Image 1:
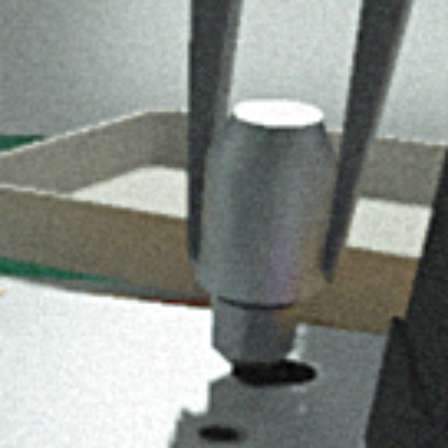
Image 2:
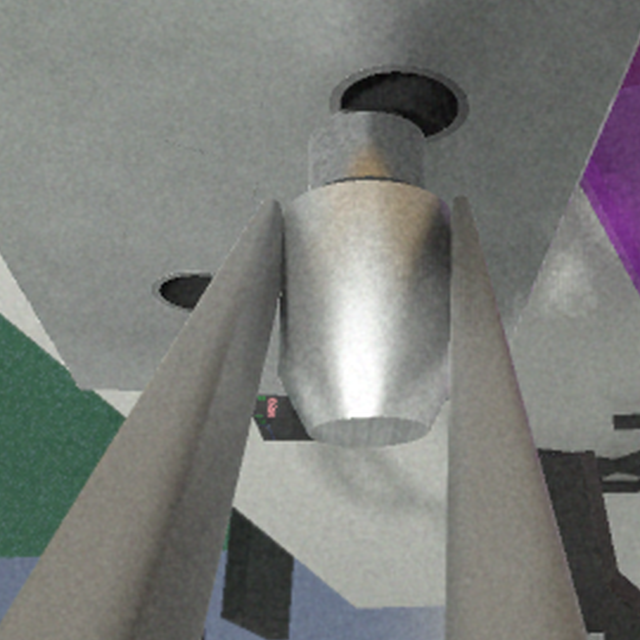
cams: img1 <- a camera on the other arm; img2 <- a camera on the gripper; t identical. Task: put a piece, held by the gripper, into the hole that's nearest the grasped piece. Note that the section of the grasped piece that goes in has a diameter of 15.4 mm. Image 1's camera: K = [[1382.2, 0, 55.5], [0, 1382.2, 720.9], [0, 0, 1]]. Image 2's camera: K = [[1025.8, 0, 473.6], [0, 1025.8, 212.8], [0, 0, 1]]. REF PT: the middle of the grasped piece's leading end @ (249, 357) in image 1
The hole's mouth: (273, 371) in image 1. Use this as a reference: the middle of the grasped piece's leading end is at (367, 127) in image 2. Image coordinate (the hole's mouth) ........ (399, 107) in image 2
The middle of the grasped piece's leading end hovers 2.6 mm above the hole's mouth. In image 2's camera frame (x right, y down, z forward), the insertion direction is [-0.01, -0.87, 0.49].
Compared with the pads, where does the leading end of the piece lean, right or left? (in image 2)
left

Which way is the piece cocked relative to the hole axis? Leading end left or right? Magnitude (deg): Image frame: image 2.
left, 2°

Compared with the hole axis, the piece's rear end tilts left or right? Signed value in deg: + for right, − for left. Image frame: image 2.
2

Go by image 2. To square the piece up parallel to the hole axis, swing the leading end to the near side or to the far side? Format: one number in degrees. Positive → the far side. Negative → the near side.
3

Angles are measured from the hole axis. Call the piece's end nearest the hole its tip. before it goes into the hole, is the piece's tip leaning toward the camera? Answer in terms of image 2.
yes

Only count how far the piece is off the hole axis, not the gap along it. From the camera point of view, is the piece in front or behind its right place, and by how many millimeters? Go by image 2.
Behind, 1.3 mm

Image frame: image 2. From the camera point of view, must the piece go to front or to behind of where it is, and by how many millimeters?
To front, 1.3 mm

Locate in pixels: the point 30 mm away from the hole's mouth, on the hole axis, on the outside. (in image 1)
(288, 200)

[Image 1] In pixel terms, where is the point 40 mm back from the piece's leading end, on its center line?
(275, 124)

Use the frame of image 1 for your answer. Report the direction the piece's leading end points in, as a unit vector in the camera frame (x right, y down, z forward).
[-0.02, 0.79, 0.61]

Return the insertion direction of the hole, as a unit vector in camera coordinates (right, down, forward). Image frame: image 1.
[0.00, 0.83, 0.56]

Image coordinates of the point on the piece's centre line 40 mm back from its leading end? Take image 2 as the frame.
(369, 417)

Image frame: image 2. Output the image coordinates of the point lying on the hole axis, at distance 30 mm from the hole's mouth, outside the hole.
(394, 309)

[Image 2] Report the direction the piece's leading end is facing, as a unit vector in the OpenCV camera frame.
[-0.05, -0.90, 0.44]

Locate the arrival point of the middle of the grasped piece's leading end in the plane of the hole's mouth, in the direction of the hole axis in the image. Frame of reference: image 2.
(368, 111)

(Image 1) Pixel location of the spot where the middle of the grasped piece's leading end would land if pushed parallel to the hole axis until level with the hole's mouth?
(248, 371)
